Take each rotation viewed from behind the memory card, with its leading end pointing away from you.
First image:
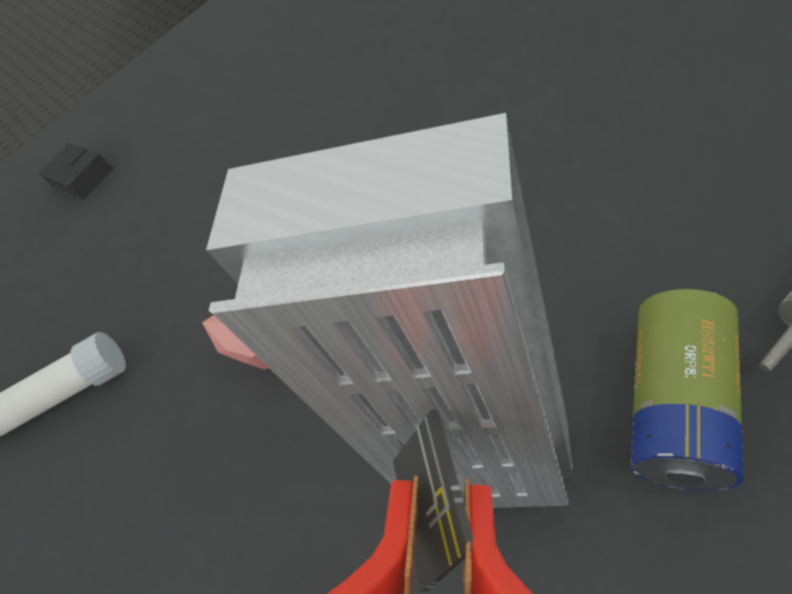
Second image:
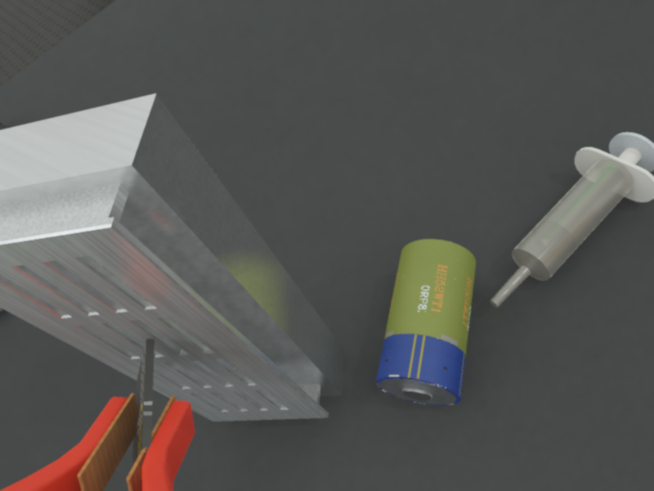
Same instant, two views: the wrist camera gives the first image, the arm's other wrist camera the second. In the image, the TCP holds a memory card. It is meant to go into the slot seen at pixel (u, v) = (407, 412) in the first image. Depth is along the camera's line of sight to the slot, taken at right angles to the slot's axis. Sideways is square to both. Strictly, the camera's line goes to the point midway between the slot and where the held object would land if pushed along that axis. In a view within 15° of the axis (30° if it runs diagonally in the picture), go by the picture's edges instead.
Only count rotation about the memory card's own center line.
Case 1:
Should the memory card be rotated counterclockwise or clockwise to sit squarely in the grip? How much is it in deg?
24.2° counterclockwise

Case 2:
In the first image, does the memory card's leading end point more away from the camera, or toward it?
Away
